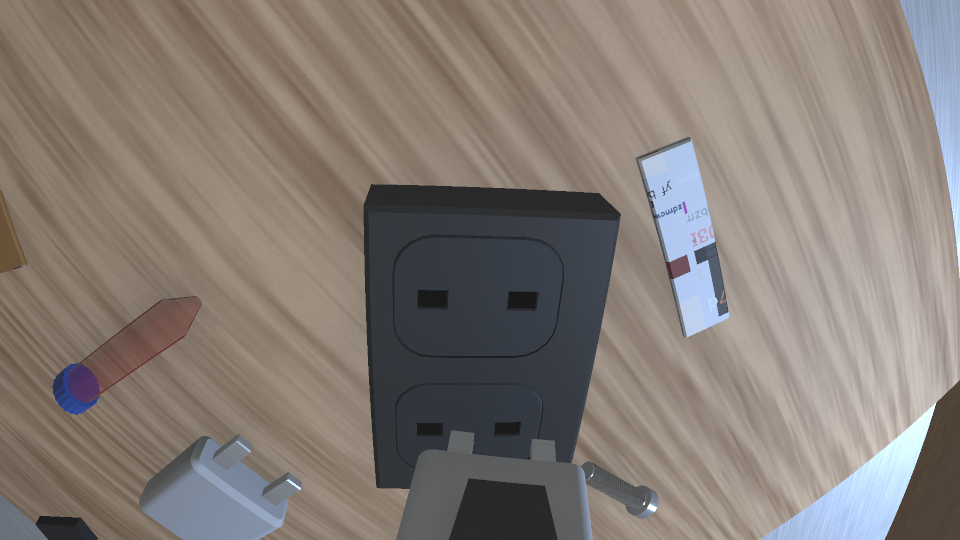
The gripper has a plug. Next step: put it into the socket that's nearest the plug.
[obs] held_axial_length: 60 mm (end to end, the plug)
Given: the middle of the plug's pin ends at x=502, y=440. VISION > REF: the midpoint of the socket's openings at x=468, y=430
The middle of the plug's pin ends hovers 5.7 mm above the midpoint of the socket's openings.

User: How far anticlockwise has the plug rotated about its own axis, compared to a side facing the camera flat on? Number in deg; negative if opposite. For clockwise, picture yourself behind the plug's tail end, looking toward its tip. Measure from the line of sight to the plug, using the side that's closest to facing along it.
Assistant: -3

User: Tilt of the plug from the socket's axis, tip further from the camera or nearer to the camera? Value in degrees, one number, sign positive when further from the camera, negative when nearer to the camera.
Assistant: 6

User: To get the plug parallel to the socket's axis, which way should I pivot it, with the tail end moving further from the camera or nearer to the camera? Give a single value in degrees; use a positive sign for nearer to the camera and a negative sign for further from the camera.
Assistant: -6

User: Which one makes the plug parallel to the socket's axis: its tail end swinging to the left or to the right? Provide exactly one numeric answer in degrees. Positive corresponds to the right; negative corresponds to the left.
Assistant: 9

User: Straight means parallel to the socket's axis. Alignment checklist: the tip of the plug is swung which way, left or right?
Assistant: right
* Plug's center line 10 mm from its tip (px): x=500, y=463
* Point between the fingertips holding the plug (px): x=499, y=525
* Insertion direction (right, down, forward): [-0.09, -0.41, 0.91]
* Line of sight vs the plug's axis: 38 degrees
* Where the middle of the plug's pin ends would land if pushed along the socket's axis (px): x=499, y=427
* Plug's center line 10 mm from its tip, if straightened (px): x=507, y=465
